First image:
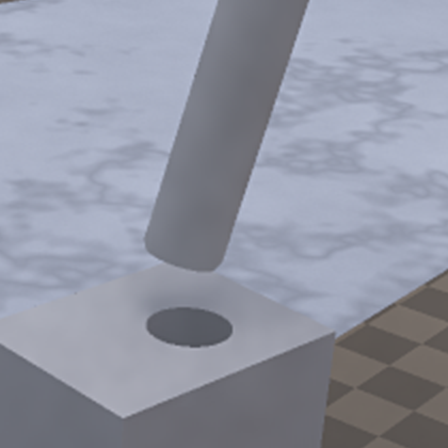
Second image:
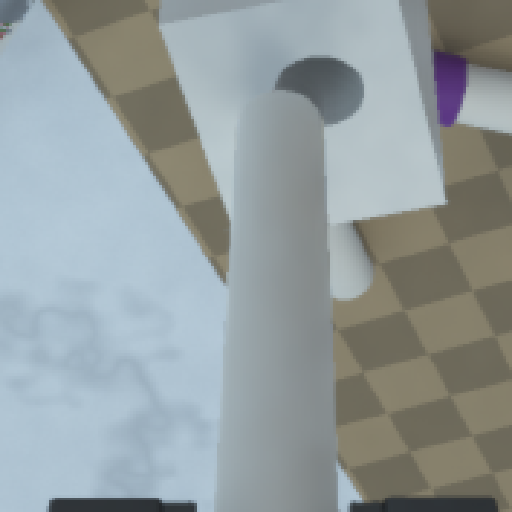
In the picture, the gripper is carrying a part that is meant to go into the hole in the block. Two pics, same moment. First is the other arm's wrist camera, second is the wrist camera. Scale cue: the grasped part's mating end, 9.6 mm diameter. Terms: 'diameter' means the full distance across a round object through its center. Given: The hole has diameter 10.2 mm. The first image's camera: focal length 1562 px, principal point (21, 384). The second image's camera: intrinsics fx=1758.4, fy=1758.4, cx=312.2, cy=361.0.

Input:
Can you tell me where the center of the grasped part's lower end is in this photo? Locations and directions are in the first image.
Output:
(180, 257)

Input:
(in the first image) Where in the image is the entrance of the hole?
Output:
(189, 326)

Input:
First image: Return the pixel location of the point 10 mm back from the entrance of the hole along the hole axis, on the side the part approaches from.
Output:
(195, 248)

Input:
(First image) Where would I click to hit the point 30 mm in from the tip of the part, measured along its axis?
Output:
(261, 6)

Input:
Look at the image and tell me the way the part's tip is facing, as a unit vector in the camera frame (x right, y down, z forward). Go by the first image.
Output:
[-0.26, 0.89, 0.36]

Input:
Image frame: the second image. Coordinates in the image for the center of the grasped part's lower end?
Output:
(280, 126)

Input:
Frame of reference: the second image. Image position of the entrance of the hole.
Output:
(319, 92)

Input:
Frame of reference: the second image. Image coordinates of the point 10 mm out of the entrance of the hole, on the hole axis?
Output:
(320, 151)

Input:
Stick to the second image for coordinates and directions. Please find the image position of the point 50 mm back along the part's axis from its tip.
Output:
(277, 377)

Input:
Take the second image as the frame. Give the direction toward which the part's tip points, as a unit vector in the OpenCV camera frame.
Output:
[-0.01, -0.54, 0.84]

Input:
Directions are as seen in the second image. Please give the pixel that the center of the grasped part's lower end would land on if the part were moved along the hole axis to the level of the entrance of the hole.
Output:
(280, 86)

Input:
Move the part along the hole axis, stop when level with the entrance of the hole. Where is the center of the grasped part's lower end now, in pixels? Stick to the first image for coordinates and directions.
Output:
(176, 310)

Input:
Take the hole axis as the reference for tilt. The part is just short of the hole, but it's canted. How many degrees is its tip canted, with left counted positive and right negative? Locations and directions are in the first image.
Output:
+13°

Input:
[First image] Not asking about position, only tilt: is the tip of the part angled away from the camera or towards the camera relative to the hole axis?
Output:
Towards

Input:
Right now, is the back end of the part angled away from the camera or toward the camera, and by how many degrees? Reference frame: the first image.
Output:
Away from the camera, 9 degrees

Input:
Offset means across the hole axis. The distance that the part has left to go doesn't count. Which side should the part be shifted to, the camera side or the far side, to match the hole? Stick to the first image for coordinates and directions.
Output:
The camera side, 4.2 mm.

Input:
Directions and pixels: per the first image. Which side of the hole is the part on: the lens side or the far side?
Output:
the far side

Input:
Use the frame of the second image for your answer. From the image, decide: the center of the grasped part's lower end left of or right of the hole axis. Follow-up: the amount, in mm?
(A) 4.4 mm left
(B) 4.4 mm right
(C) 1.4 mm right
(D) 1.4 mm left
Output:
A
